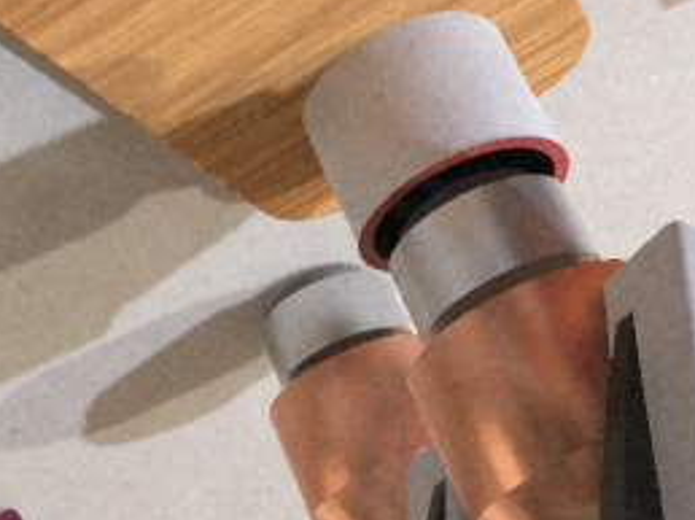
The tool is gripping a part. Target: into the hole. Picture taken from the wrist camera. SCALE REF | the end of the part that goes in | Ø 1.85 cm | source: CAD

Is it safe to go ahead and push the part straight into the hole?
Yes. It's lined up and straight, so guide it straight in.
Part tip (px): [466, 209]
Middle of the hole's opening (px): [464, 208]
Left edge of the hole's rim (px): [375, 252]
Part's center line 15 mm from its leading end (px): [532, 341]
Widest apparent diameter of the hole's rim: 199 px
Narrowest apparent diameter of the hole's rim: 84 px
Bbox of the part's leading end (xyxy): [404, 168, 527, 247]
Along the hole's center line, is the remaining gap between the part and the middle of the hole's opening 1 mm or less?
Yes
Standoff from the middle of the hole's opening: 0.2 mm
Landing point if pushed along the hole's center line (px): [465, 208]
